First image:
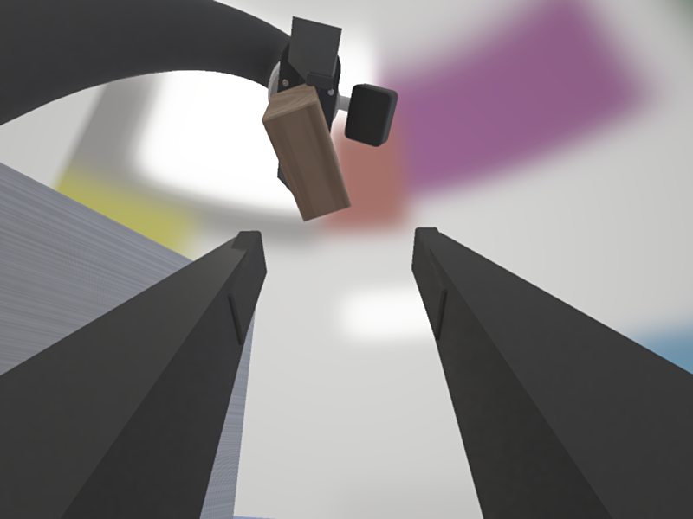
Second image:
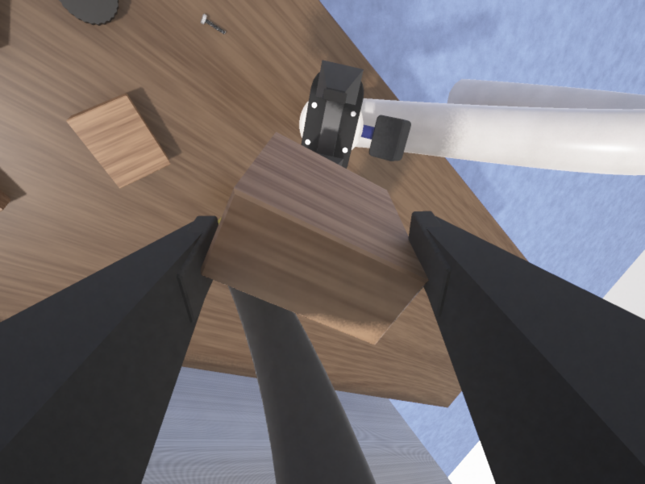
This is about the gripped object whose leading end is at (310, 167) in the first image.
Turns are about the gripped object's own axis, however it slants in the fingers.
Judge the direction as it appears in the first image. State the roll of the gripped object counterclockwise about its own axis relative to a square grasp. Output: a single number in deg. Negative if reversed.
28

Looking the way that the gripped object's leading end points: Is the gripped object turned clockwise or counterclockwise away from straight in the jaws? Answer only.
Clockwise

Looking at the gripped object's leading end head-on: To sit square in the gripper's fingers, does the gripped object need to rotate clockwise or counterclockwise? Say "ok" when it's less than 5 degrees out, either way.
Clockwise

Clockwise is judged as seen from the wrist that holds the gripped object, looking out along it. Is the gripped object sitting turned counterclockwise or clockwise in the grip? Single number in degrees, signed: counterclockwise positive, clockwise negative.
-28
